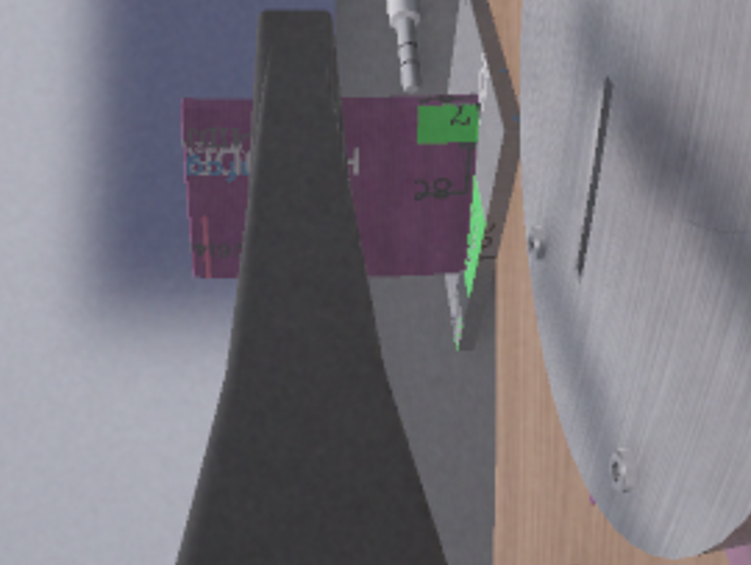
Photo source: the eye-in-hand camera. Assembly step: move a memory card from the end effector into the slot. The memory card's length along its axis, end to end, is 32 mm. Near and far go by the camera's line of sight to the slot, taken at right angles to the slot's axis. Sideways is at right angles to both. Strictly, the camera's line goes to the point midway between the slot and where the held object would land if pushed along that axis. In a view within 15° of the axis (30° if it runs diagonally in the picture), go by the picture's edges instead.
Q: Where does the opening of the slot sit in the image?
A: (592, 183)
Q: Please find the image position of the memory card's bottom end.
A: (472, 188)
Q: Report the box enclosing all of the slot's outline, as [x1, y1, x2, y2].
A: [573, 73, 611, 282]
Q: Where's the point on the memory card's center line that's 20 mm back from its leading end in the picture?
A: (294, 193)
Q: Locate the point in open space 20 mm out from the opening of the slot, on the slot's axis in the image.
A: (403, 194)
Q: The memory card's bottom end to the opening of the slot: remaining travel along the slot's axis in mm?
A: 10.9 mm
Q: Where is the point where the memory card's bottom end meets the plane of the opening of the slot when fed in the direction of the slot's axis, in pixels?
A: (564, 182)
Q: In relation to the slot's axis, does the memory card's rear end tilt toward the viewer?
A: No
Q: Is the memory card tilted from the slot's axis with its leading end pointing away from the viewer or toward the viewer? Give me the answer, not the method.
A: Toward
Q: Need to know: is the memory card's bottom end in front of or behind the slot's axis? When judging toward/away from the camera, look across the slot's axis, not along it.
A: Behind
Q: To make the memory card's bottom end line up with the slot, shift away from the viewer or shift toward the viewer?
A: Toward
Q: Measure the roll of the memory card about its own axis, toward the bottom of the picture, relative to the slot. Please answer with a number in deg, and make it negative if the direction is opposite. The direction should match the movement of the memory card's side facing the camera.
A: 2
